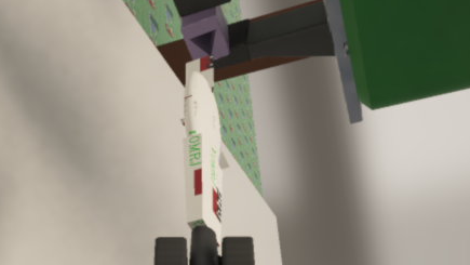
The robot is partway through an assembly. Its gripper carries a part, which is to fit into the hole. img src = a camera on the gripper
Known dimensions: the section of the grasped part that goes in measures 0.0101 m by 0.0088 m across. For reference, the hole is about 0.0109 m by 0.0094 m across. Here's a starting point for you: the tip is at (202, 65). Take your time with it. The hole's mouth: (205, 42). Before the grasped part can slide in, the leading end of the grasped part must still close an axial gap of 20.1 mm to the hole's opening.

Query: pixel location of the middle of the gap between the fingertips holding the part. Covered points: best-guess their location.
(204, 257)
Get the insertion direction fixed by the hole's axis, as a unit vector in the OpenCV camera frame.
[-0.02, -0.76, 0.65]
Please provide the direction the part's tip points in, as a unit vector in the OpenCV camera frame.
[-0.02, -0.85, 0.53]
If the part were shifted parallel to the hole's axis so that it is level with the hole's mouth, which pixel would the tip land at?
(202, 37)
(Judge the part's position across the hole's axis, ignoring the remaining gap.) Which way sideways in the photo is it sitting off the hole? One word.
left
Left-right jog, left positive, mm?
-1 mm
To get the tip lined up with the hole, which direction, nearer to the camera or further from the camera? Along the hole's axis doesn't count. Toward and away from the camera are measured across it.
Further
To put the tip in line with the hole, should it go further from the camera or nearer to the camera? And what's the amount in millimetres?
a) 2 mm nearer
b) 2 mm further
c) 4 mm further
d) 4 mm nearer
b
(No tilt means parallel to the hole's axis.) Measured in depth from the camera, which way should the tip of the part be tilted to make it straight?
Away from the camera
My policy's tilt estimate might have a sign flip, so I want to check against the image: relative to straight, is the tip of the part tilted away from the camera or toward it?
The tip is tilted toward the camera.
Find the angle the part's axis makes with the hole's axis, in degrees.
8
